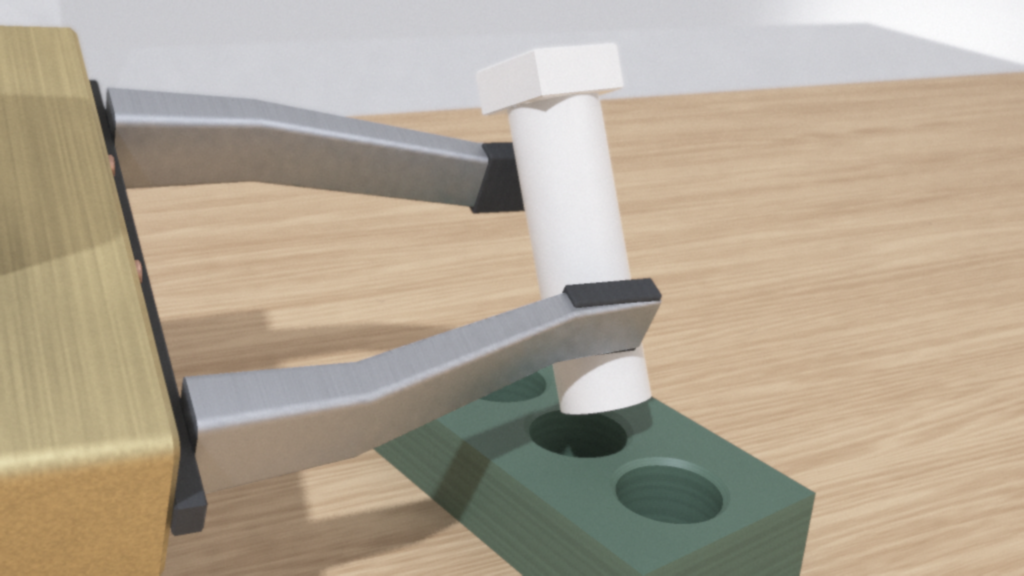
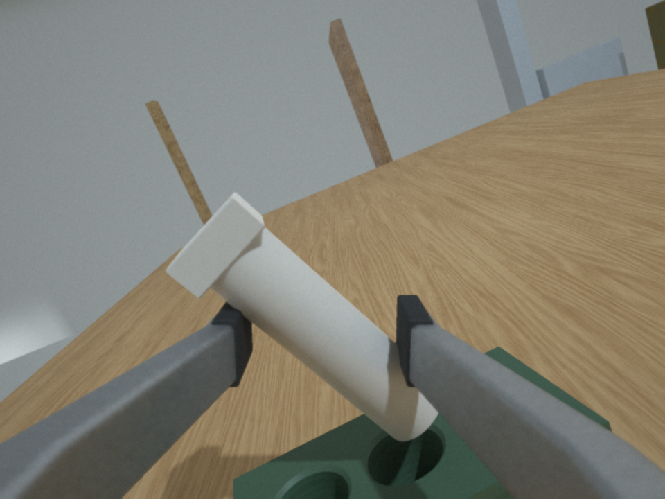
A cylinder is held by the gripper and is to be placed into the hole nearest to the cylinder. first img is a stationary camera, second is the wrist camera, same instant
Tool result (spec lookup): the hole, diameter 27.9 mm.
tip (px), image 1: (605, 402)
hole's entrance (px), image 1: (578, 428)
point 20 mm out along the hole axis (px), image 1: (584, 365)
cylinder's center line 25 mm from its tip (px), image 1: (589, 311)
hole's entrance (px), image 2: (402, 451)
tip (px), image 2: (415, 408)
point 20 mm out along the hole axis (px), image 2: (382, 404)
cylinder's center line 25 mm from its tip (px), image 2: (364, 365)
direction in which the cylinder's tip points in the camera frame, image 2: [0.72, 0.65, 0.24]
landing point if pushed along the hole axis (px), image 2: (427, 438)
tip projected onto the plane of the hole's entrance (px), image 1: (601, 444)
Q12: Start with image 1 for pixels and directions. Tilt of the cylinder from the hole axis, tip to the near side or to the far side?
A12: near side
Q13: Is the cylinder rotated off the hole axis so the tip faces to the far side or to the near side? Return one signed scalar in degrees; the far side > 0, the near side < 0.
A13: -19
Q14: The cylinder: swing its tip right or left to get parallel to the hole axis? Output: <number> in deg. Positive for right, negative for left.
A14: -16
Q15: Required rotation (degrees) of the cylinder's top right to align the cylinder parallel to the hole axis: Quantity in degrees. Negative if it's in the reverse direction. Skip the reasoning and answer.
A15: +16
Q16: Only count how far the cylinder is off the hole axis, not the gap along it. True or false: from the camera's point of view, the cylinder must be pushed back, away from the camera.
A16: True
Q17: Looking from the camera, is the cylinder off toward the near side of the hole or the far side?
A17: Near side
